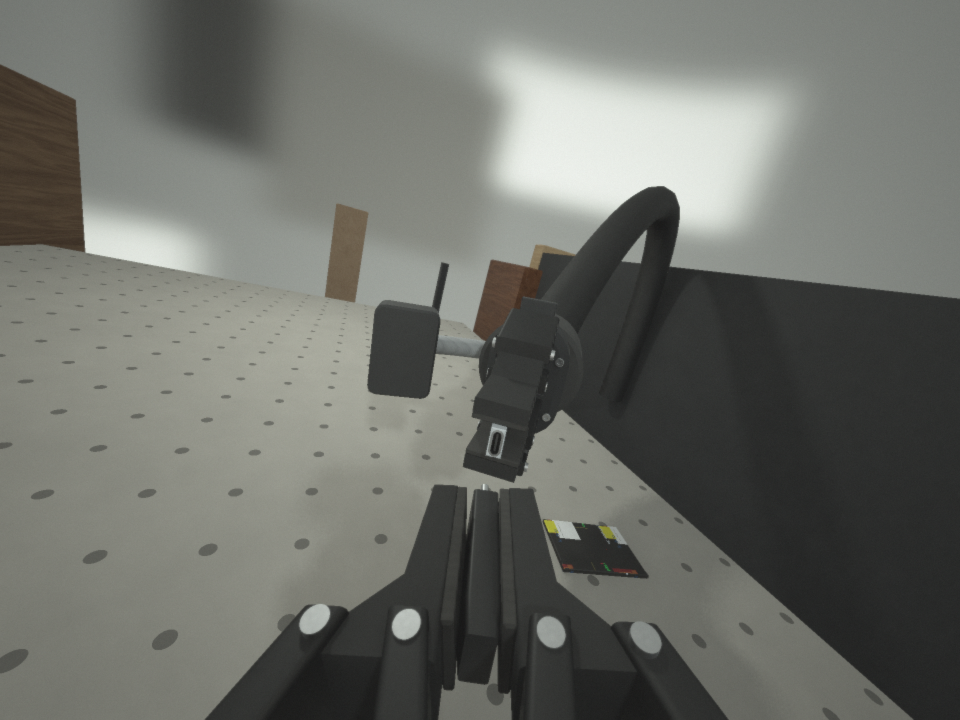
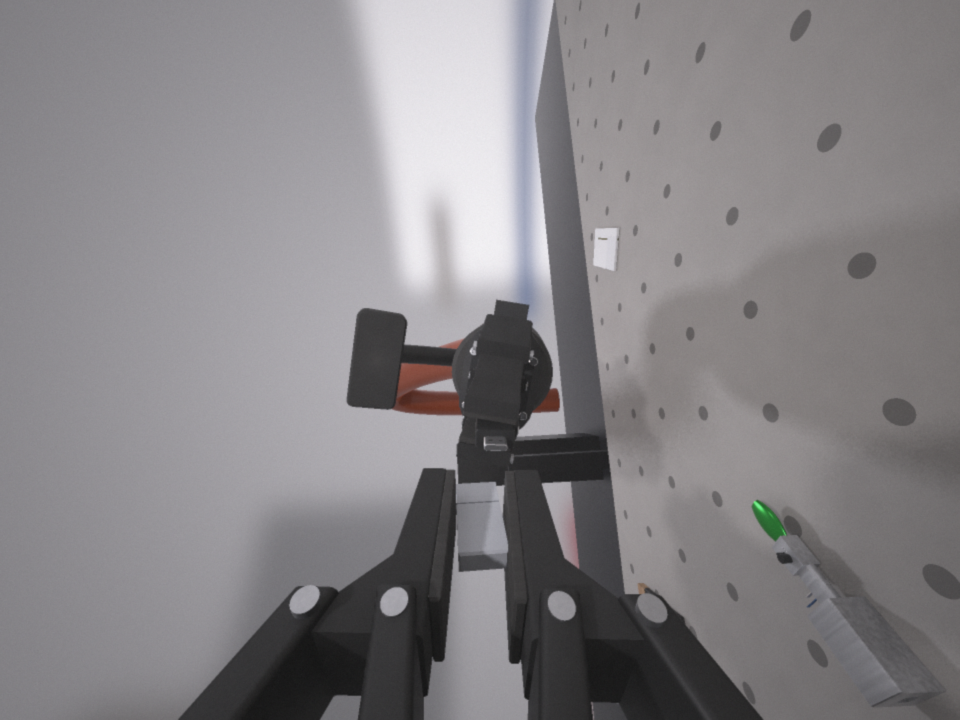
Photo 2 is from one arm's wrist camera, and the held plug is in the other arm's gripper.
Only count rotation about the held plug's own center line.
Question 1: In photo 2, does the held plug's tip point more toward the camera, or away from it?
Toward
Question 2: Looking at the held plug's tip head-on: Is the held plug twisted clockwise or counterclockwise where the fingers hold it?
Counterclockwise
